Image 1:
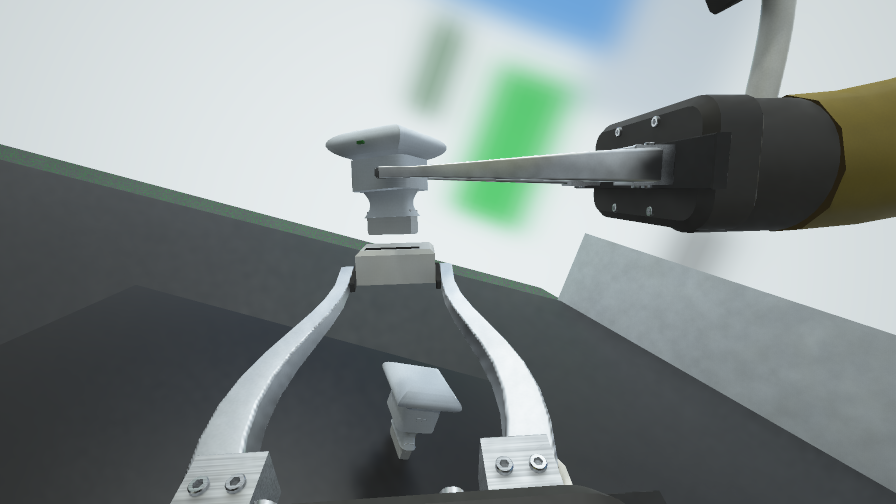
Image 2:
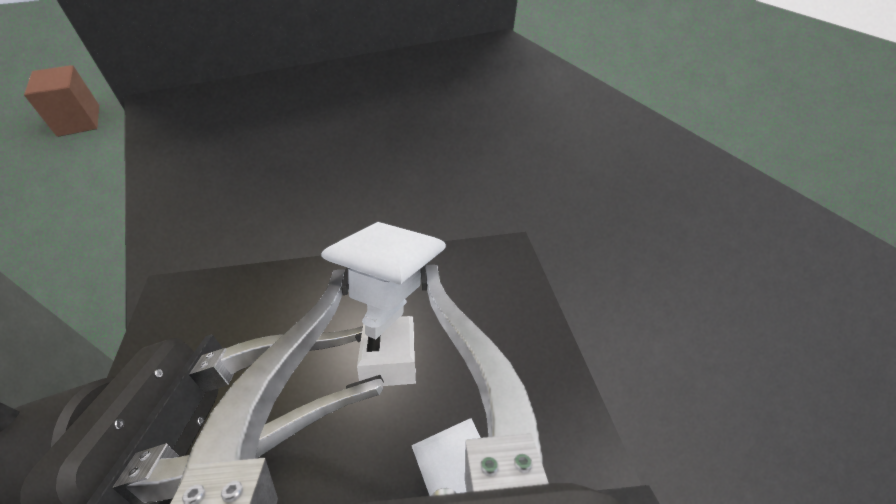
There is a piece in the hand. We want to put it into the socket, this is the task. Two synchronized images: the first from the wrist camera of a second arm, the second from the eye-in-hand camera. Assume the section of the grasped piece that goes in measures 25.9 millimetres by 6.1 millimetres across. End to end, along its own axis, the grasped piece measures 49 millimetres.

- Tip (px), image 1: (392, 234)
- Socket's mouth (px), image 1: (392, 248)
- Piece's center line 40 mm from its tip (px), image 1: (389, 152)
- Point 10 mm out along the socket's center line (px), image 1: (391, 227)
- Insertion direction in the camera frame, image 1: [0.02, 0.99, 0.16]
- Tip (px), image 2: (385, 324)
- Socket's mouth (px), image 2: (374, 334)
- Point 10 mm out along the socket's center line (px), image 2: (372, 319)
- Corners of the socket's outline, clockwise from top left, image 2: (370, 320), (382, 319), (379, 351), (366, 352)
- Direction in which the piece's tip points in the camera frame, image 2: [-0.09, 0.90, 0.43]
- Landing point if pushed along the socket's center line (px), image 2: (385, 334)
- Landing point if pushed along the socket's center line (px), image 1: (393, 246)

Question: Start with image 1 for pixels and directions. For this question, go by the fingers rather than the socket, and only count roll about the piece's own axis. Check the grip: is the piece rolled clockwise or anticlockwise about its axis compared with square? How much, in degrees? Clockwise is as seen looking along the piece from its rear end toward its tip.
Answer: Clockwise, 31°

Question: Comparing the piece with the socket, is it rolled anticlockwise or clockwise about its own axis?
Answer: Clockwise

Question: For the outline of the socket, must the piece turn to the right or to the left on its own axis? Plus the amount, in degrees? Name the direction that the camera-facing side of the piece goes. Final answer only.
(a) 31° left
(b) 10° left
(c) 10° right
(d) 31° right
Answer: d

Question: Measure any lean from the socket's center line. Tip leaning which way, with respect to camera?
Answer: Toward the camera.

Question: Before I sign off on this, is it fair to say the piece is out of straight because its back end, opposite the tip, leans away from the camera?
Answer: Yes

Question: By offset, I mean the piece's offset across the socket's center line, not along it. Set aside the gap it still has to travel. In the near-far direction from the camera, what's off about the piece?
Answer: It's too far from the camera.

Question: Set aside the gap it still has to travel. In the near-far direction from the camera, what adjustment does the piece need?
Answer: Move it nearer the camera.

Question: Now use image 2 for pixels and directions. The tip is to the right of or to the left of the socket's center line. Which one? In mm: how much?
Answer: Right, 6 mm

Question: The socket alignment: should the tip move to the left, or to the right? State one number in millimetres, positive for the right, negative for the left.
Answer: -6
